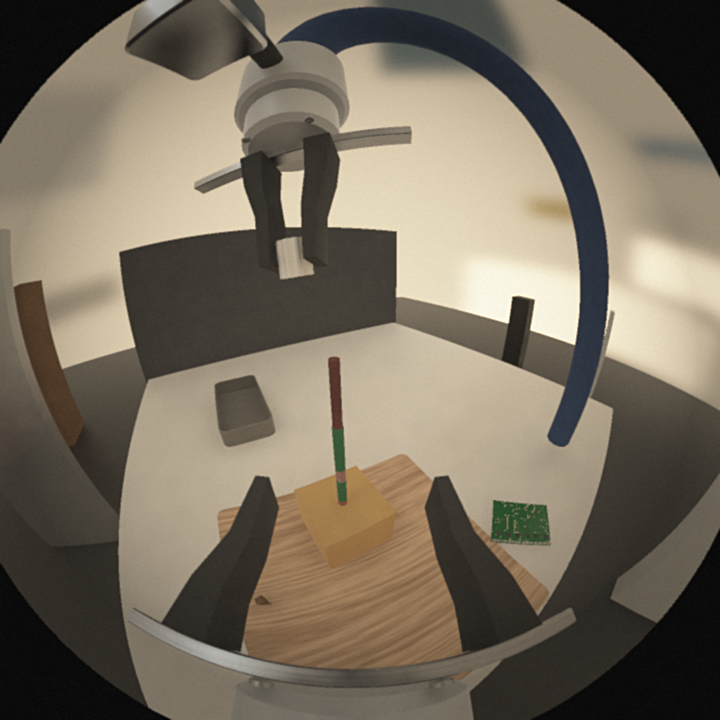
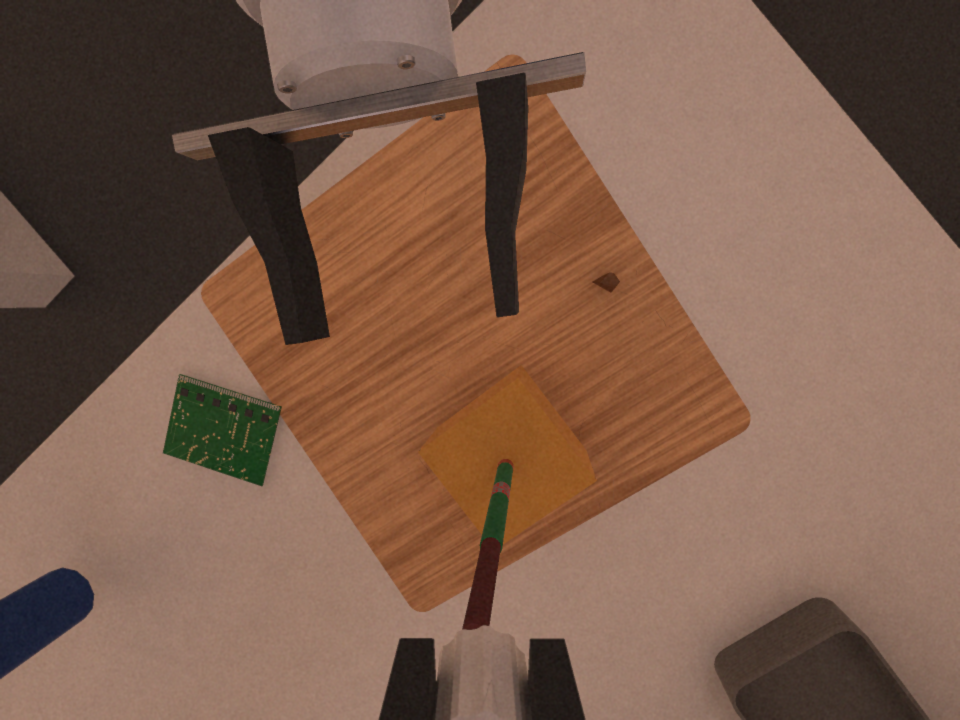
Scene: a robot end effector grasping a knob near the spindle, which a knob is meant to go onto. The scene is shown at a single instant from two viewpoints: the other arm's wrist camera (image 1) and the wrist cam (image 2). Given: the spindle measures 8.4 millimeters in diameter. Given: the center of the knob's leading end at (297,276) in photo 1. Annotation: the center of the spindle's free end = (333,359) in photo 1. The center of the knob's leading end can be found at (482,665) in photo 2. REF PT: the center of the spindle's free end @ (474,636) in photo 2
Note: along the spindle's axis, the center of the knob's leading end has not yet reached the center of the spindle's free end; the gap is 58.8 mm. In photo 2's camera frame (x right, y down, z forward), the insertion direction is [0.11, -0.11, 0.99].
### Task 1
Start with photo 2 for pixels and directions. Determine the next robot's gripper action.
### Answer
Tilt the knob's back end 7 deg left and 2 deg closer to the camera, pivoting on its leading end. Move the knob 3 mm left and 37 mm farther from the camera. Then guide it straight on.
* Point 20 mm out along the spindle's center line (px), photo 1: (332,330)
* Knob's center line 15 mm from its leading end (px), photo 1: (293,246)
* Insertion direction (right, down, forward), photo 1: [0.02, 0.93, 0.38]
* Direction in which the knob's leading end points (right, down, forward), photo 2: [0.00, -0.17, 0.99]
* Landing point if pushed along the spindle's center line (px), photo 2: (502,526)
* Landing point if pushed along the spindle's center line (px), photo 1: (306,384)
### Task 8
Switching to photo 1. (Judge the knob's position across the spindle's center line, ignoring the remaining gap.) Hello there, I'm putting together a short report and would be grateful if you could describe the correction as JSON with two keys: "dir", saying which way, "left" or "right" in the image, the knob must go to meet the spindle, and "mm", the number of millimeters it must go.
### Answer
{"dir": "right", "mm": 18}
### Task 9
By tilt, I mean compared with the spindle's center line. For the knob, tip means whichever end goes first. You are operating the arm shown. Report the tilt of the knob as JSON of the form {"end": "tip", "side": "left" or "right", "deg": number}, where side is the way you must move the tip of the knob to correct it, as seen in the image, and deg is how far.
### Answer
{"end": "tip", "side": "left", "deg": 5}
